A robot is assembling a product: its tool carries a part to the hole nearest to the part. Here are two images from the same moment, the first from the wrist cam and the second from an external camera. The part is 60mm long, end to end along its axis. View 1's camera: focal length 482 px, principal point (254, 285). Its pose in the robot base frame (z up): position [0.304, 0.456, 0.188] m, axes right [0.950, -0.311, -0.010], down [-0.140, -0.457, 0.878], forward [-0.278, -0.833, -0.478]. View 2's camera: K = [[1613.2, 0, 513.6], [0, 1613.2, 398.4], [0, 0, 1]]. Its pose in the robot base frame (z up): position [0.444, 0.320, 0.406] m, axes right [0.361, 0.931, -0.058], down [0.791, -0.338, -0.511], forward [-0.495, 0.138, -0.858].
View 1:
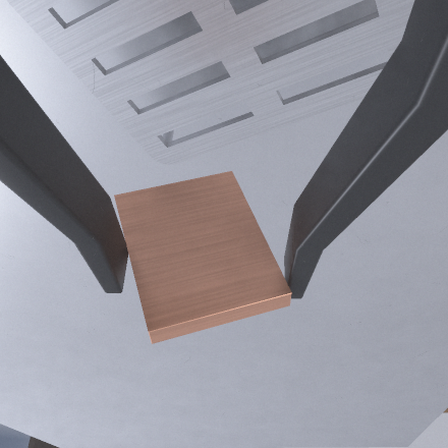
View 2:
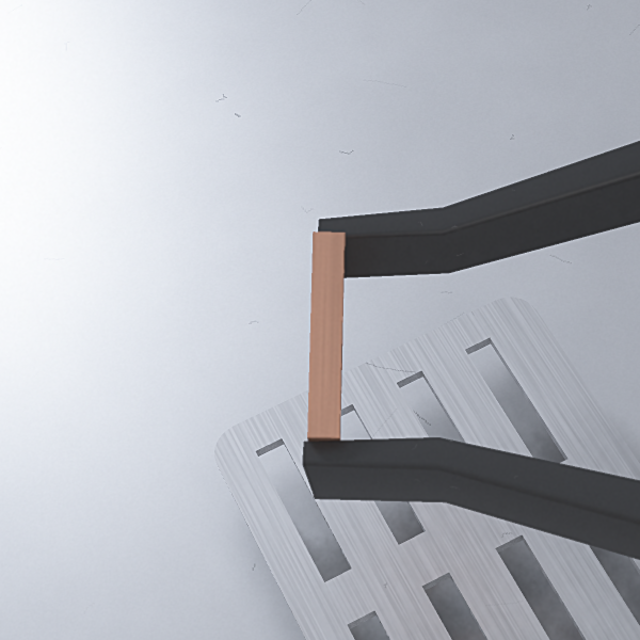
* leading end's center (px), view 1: (175, 189)
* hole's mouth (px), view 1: (177, 89)
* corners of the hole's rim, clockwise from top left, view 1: (126, 101), (221, 60), (230, 77), (138, 114)
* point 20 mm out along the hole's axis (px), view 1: (172, 124)
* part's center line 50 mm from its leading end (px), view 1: (213, 291)
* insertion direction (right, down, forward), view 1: [0.01, -0.88, 0.48]
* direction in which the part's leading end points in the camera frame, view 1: [-0.33, -0.75, 0.57]
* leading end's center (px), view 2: (327, 391)
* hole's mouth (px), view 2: (374, 472)
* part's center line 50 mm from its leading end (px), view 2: (326, 345)
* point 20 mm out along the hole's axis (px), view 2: (364, 436)
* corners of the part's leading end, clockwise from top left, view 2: (316, 304), (343, 305), (339, 481), (311, 480)
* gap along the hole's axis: 47.6 mm
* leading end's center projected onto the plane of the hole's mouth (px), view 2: (355, 482)
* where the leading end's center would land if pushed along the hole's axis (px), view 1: (185, 100)
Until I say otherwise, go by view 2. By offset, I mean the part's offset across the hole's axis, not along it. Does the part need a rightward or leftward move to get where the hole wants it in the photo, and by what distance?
Rightward, 5.8 mm
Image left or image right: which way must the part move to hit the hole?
Image right
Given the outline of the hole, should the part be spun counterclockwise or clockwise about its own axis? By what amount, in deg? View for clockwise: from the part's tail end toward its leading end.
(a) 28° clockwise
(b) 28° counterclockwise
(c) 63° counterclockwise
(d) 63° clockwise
b
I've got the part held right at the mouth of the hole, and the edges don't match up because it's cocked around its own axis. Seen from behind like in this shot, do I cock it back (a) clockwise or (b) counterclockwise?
b
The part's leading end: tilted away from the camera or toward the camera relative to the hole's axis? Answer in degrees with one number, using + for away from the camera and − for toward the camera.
21
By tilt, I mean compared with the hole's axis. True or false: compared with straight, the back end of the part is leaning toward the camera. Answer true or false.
true
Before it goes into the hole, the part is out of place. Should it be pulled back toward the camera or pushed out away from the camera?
Pushed out
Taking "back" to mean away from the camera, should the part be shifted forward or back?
back
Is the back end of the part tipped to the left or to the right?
right
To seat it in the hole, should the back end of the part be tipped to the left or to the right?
left
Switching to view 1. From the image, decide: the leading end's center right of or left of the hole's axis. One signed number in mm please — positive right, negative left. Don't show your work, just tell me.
3.8
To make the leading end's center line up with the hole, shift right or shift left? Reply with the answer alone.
left
